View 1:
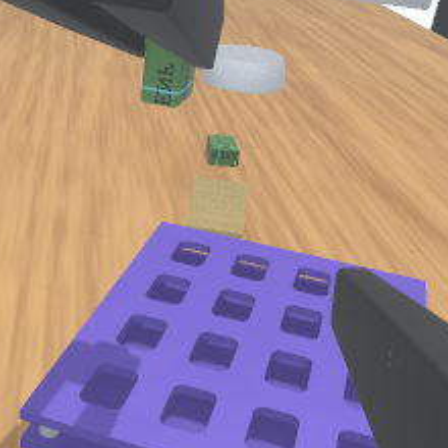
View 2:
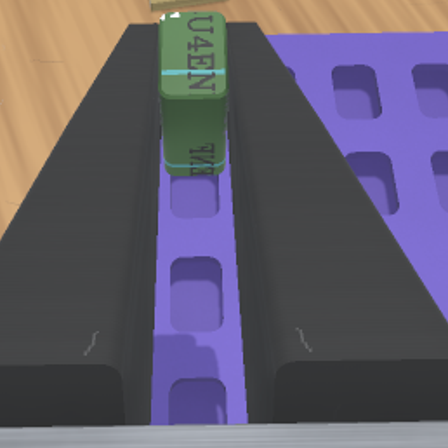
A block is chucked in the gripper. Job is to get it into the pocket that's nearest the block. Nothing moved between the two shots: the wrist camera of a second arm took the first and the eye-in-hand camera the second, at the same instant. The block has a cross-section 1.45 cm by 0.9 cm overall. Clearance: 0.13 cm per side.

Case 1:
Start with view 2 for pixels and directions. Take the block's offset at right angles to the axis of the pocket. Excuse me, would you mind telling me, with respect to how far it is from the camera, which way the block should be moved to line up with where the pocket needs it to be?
Farther from the camera
